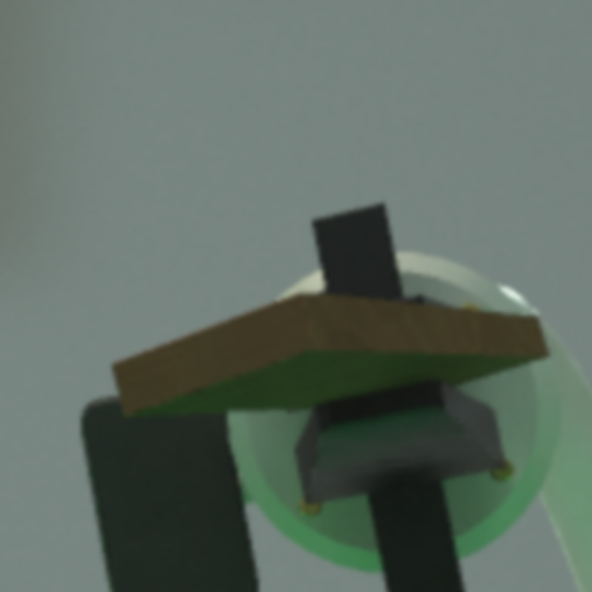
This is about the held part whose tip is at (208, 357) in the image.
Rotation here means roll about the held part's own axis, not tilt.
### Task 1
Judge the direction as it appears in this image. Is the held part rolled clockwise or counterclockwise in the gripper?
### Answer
counterclockwise
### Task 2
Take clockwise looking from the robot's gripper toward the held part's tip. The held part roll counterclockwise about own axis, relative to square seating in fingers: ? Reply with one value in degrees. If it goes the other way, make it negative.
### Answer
-5
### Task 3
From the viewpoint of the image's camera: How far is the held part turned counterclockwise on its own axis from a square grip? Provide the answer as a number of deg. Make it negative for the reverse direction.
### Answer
5
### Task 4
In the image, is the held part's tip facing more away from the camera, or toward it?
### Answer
toward
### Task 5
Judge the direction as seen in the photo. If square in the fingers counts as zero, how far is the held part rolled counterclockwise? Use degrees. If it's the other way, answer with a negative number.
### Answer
5
